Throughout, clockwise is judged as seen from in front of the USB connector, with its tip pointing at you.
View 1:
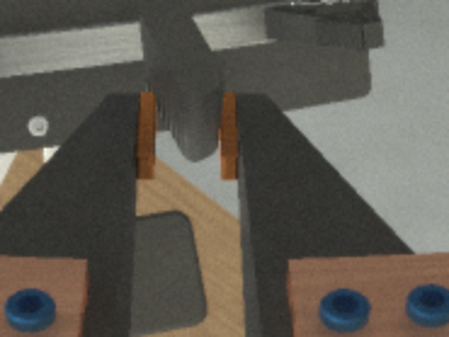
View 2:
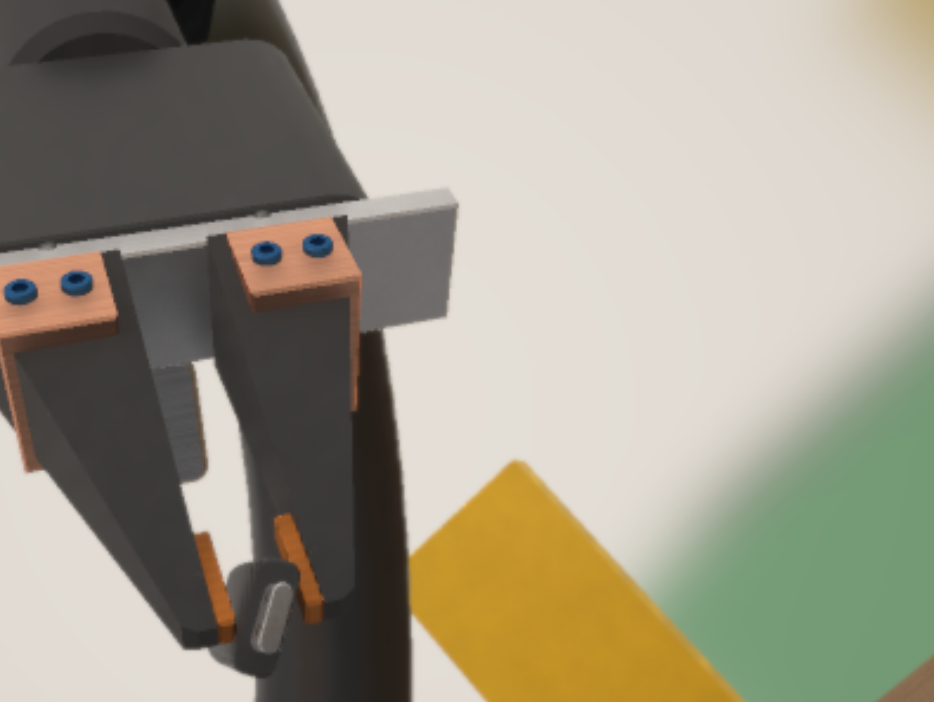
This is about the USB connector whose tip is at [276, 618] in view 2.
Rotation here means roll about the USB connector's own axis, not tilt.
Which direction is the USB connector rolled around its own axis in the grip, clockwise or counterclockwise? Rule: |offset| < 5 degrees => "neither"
Clockwise

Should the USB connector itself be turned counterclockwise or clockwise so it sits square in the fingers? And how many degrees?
28 degrees counterclockwise
